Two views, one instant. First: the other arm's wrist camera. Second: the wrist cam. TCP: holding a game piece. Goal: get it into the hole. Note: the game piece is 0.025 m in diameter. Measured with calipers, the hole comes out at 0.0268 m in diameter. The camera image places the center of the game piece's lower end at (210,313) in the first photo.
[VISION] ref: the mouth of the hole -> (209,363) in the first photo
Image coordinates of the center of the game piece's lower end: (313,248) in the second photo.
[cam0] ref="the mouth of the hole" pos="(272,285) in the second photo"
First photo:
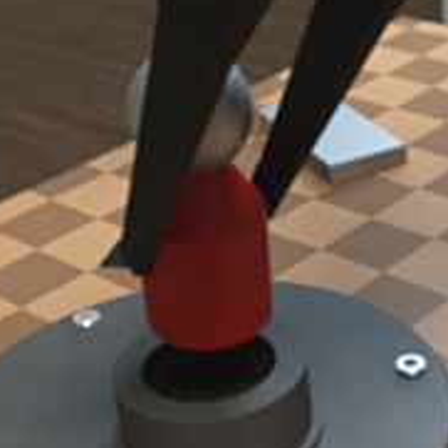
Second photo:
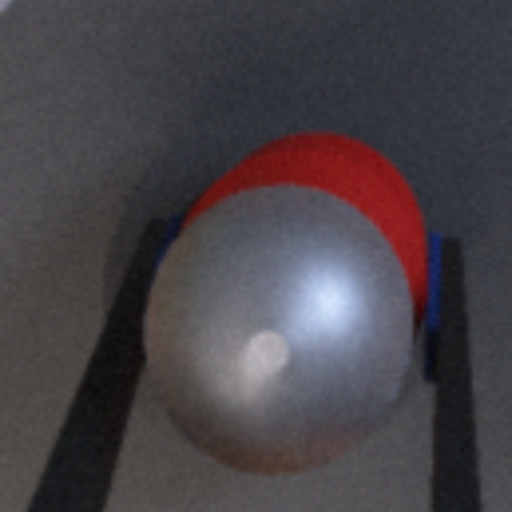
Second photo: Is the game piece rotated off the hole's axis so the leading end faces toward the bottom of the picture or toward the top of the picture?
up
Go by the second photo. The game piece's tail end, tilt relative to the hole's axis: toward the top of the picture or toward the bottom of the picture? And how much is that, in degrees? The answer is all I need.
down, 5 deg
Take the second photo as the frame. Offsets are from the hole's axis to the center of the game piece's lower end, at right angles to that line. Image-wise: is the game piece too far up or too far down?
Too far up
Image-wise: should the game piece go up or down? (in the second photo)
Down
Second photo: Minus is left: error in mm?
5 mm
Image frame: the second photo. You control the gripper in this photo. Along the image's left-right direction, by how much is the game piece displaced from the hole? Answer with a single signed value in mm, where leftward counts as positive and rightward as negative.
-5 mm
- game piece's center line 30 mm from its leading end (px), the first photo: (197,180)
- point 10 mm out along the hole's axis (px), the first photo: (202,320)
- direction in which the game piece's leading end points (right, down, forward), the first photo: [0.00, 0.80, 0.60]
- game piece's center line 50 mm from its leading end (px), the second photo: (273,339)
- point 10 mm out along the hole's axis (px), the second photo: (265,292)
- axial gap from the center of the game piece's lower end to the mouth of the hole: 7 mm
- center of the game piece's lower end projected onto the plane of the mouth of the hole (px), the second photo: (317,244)
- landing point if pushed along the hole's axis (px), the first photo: (214,344)
